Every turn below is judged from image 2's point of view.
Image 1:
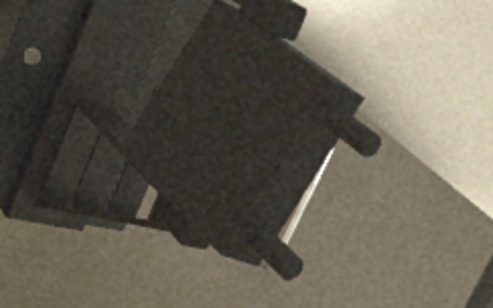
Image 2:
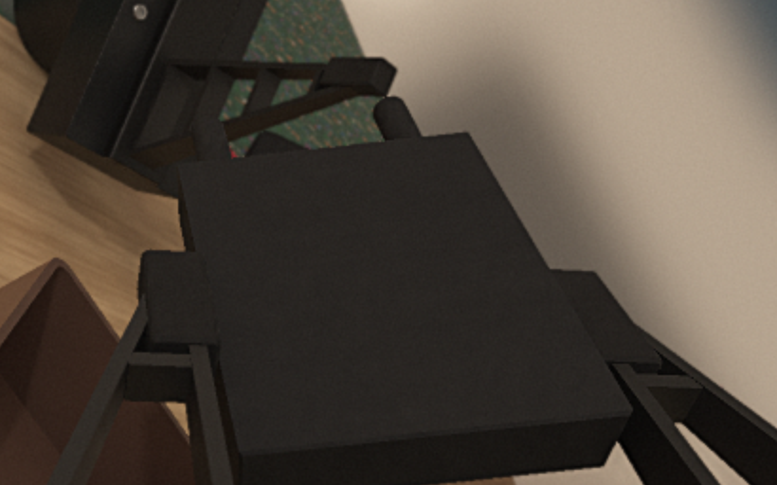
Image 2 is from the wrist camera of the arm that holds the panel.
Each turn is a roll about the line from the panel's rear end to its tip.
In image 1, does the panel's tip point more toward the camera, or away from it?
toward

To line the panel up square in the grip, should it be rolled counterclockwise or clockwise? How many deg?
9° clockwise
